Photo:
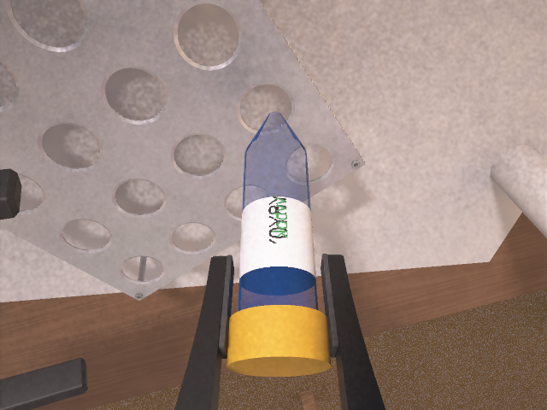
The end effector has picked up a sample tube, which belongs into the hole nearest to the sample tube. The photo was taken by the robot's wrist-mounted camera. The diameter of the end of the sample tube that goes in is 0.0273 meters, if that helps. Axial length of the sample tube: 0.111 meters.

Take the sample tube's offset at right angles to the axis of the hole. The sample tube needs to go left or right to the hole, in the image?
Left
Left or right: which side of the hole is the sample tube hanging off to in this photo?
right
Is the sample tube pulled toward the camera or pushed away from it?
pulled
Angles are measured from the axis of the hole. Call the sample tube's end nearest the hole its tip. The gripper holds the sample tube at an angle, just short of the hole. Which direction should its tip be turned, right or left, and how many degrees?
Left, 12 degrees
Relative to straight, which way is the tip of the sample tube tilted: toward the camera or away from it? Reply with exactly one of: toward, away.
toward
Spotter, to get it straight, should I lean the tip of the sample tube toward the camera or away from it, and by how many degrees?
Away from the camera, 13°
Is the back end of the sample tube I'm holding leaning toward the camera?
No.
